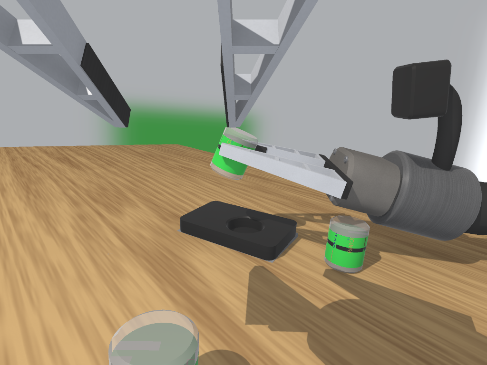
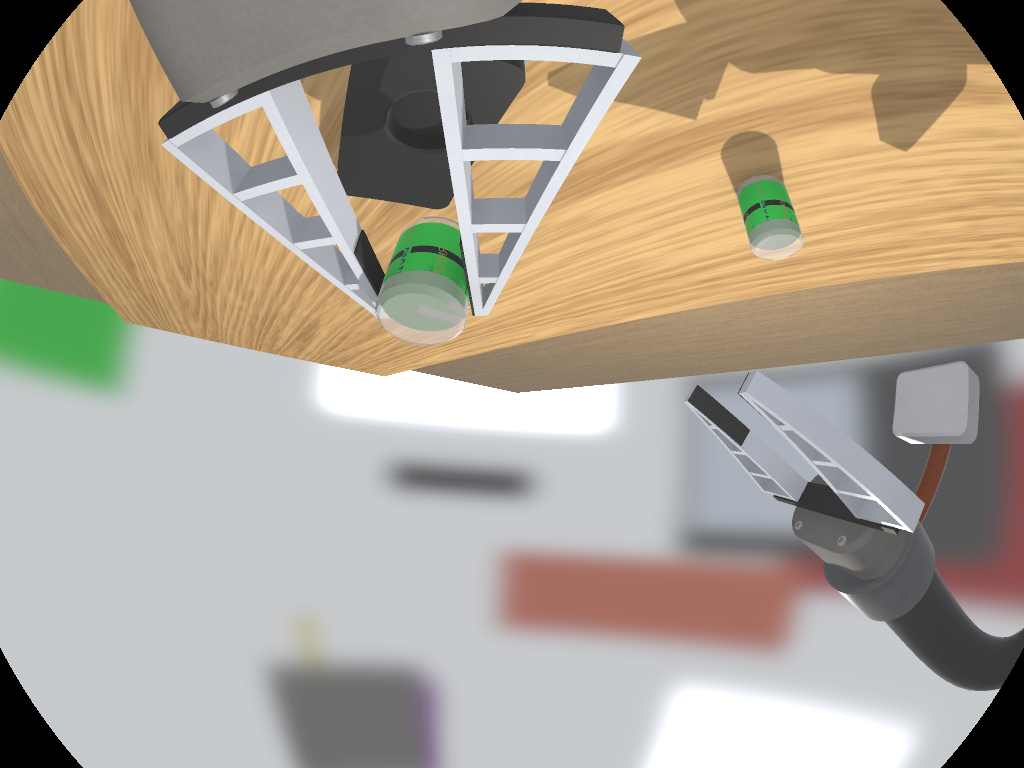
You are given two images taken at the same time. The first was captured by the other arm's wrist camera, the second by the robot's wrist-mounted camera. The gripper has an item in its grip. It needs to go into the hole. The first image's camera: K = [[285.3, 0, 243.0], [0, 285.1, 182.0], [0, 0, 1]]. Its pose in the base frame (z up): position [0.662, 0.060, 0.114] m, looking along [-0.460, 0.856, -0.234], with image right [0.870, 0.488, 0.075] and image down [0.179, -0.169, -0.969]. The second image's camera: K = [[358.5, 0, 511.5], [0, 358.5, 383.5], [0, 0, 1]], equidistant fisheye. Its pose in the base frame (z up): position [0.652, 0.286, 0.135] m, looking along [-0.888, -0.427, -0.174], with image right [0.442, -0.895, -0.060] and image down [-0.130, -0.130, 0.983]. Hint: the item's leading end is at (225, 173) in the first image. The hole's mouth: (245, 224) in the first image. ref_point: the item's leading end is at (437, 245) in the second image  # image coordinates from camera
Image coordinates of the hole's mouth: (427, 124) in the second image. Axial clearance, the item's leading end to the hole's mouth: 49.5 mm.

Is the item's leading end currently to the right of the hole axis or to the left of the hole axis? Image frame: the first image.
left

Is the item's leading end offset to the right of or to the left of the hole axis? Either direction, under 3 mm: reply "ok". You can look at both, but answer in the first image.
left

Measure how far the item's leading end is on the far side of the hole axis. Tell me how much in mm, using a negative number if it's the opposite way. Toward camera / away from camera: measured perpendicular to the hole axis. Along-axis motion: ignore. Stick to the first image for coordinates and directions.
-4.2

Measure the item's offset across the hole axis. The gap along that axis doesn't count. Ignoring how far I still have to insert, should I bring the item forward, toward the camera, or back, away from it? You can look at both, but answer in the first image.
I should bring it back.

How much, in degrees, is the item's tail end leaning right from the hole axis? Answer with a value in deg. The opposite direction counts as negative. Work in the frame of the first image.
21

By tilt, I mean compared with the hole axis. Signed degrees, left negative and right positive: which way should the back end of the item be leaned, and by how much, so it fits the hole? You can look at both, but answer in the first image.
-21°
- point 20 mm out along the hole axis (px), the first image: (246, 203)
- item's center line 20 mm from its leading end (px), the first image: (234, 151)
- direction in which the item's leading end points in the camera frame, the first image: [-0.40, 0.88, 0.27]
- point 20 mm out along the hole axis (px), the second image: (420, 157)
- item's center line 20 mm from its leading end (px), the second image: (428, 281)
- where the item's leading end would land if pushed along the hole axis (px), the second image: (447, 153)
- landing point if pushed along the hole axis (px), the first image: (224, 225)
